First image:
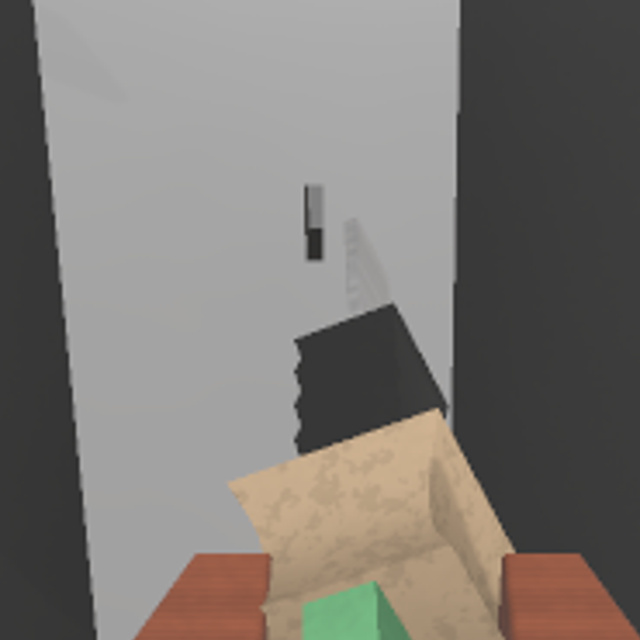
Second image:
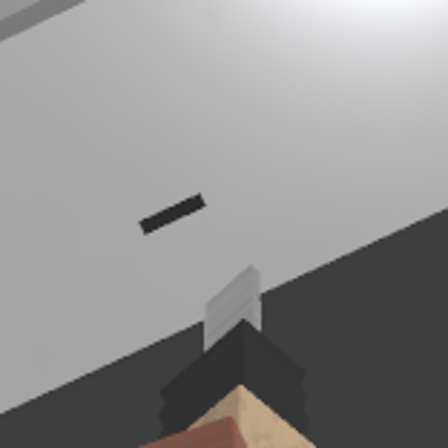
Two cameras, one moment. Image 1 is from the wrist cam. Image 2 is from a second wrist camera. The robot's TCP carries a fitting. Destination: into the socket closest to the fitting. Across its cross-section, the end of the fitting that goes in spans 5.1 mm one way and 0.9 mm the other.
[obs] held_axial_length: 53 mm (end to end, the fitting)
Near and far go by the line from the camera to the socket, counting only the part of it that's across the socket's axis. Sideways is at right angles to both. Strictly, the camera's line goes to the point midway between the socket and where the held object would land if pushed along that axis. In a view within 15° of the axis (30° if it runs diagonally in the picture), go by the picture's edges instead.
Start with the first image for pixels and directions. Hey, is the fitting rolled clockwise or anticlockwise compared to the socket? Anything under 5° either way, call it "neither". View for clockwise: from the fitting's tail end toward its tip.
anticlockwise
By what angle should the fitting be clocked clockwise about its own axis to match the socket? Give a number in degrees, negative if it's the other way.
+23
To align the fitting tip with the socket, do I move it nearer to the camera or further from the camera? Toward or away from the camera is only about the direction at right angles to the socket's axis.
further
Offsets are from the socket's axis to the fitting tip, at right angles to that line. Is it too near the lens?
Yes
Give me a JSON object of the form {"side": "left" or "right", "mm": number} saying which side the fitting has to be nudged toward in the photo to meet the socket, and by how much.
{"side": "left", "mm": 3.6}
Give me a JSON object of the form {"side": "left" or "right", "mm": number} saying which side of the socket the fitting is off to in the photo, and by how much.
{"side": "right", "mm": 3.6}
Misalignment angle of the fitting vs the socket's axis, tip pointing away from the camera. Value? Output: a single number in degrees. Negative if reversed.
-11
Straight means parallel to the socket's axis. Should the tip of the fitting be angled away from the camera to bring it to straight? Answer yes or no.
yes
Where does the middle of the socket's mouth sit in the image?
[314, 223]
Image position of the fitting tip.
[366, 248]
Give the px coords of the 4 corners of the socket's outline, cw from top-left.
[304, 185], [322, 185], [324, 260], [305, 260]
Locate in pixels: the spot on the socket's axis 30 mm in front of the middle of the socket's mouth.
[294, 426]
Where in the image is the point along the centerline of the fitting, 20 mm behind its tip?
[377, 447]
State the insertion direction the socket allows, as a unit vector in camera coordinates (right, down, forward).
[0.00, -0.50, 0.86]
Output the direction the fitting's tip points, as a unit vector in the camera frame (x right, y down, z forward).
[-0.04, -0.66, 0.75]
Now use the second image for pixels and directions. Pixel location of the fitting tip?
[231, 287]
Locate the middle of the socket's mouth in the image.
[172, 214]
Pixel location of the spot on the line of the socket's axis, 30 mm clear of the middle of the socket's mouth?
[236, 378]
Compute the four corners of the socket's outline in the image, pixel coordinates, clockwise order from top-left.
[138, 221], [200, 192], [206, 206], [144, 235]
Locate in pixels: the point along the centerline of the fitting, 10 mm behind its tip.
[232, 357]
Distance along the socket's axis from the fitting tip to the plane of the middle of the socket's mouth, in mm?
9.4 mm
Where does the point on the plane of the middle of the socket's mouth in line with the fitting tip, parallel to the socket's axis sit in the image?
[212, 242]
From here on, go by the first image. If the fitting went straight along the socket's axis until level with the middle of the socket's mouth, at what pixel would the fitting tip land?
[368, 196]
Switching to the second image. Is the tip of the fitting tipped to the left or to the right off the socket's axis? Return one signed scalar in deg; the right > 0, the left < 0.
+11
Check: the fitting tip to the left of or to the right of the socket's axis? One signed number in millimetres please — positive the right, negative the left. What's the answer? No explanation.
+2.1
